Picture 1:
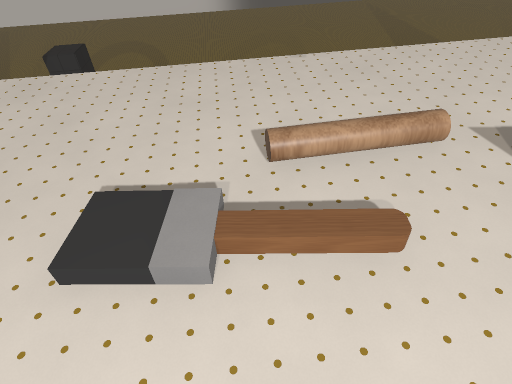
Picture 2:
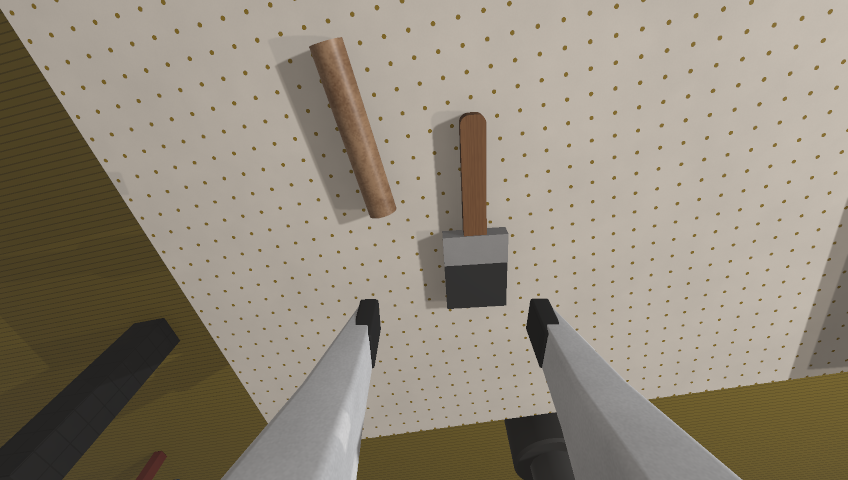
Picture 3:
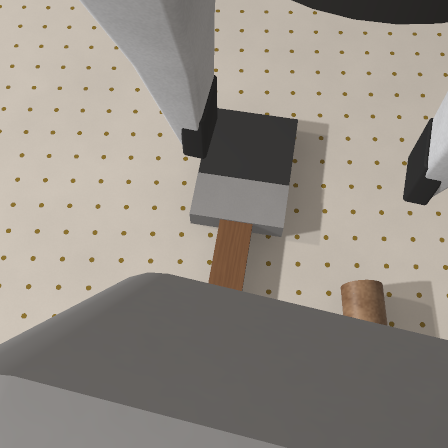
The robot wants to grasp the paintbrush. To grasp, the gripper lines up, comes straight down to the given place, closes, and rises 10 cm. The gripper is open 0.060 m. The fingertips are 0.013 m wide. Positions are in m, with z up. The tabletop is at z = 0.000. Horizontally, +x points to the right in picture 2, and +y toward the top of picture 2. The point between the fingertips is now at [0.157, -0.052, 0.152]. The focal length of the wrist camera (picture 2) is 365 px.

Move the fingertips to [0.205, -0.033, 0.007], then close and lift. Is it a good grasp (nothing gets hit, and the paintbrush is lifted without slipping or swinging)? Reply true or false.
false

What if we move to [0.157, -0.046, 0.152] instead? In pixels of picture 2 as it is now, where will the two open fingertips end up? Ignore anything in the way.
[379, 301] and [529, 300]

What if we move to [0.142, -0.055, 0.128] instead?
[353, 285] and [481, 285]

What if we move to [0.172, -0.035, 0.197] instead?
[412, 371] and [632, 370]

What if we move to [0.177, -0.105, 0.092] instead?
[428, 319] and [525, 318]
